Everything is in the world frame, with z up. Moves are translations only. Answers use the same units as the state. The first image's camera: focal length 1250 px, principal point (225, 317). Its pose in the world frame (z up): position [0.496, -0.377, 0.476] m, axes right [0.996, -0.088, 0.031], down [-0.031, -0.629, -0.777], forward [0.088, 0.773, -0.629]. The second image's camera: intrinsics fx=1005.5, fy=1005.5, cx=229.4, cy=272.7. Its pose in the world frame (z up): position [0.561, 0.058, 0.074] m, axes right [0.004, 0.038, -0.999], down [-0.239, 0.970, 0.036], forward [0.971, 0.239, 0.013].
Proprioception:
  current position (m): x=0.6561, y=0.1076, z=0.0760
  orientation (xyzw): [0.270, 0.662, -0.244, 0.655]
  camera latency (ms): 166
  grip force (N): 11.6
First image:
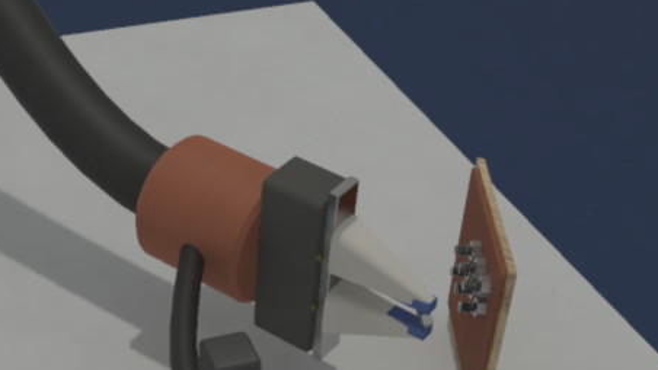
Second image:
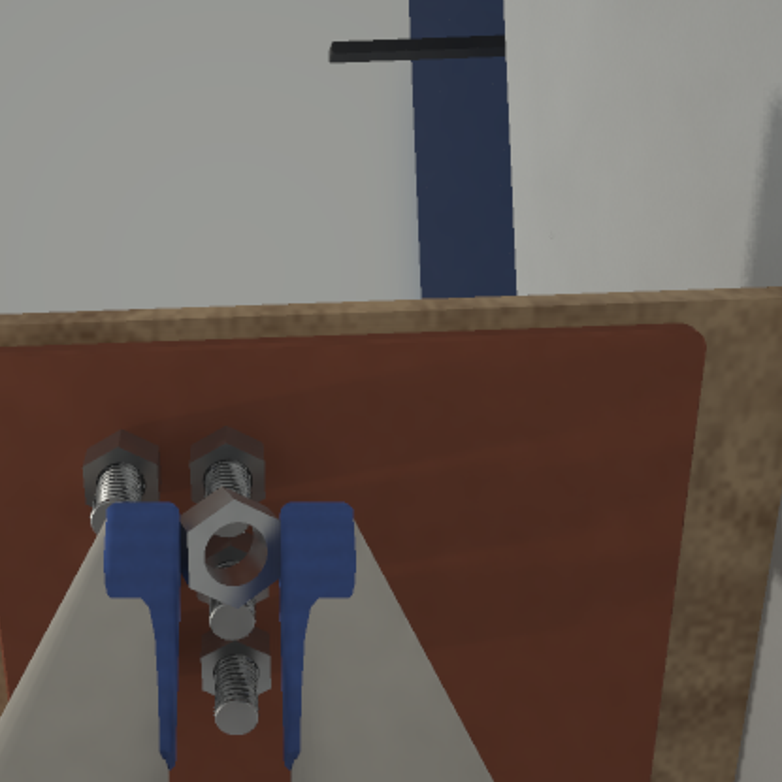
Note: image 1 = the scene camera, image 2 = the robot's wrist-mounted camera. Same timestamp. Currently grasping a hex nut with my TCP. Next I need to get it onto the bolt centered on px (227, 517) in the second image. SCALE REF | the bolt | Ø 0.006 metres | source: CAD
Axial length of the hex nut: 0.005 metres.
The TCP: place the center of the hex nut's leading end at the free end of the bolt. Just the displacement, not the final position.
x=0.0169, y=0.0066, z=-0.0001

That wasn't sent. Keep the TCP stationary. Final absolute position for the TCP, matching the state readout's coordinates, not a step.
x=0.6561, y=0.1076, z=0.0760
